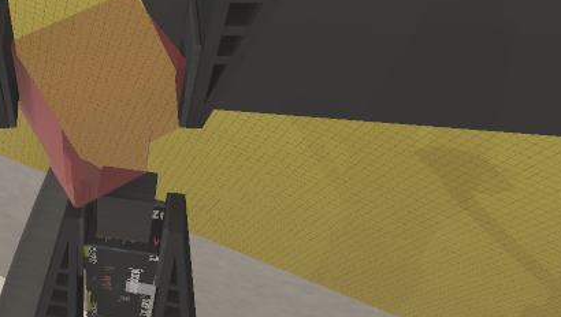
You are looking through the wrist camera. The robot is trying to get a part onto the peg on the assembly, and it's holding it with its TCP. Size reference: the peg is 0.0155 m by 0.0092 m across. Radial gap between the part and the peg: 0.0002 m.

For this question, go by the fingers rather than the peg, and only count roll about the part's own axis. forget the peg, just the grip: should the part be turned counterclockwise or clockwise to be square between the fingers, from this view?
clockwise

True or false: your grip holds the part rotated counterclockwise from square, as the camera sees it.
True

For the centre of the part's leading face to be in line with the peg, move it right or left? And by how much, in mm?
Right, 8.4 mm

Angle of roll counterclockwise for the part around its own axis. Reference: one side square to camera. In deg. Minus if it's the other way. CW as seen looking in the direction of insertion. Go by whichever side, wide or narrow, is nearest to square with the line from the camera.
+30

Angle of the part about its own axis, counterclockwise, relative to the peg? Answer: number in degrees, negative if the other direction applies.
+38

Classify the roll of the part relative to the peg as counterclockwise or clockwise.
Counterclockwise

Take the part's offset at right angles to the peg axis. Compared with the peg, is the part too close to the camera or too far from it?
Too far

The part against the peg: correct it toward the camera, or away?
toward the camera
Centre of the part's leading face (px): (97, 167)
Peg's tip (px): (128, 184)
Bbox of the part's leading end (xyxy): [47, 128, 148, 209]
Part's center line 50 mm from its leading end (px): (97, 56)
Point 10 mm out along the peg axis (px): (129, 166)
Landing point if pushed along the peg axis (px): (97, 170)
